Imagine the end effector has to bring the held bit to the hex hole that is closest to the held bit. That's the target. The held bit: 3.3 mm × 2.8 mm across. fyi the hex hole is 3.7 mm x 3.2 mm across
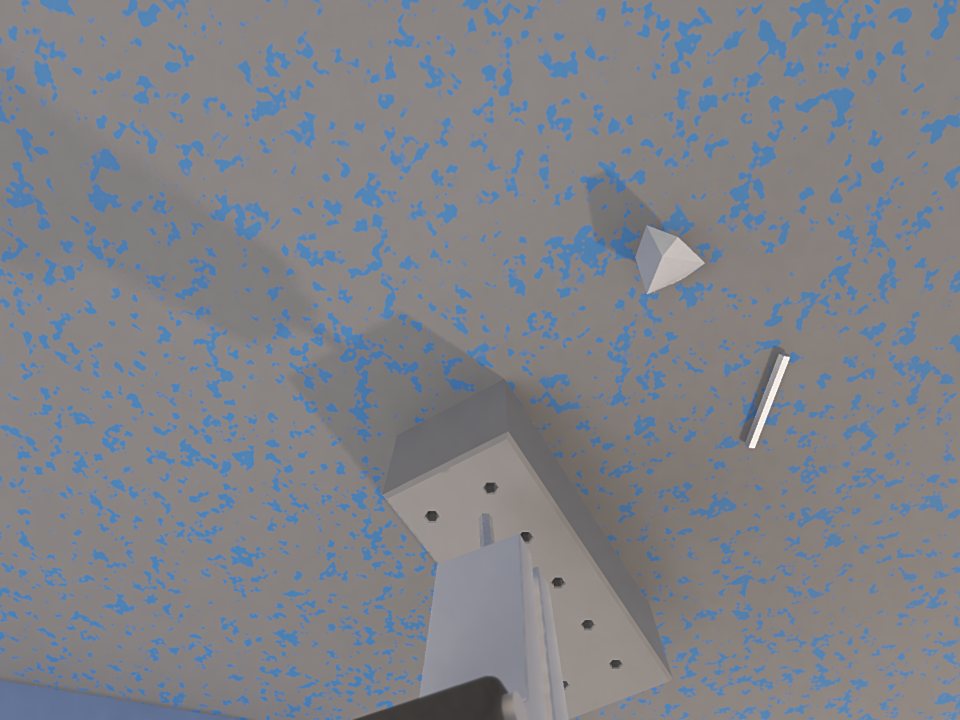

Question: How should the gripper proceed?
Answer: Swing the held bit's rear end 3° left and 4° to the near side, pivoting on its leading end. Shift the held bit 1.3 mm right and 0.8 mm to the near side. Then push it straight in.
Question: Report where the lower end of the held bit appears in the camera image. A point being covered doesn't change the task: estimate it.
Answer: (485, 517)
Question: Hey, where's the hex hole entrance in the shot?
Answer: (490, 488)
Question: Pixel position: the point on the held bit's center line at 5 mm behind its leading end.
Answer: (486, 532)
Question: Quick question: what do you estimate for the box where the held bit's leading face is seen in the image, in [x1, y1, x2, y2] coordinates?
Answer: [479, 512, 491, 522]
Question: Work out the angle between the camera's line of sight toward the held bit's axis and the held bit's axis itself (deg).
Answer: 43°
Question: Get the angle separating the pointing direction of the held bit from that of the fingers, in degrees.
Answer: 5°
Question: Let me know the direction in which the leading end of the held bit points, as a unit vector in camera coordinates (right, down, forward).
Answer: [-0.04, -0.47, 0.88]
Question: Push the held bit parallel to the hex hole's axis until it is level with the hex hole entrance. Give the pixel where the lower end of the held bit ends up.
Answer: (485, 491)
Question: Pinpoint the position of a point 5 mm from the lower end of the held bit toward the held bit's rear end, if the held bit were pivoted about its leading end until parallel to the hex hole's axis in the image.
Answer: (485, 531)
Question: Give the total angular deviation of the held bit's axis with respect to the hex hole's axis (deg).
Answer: 5°
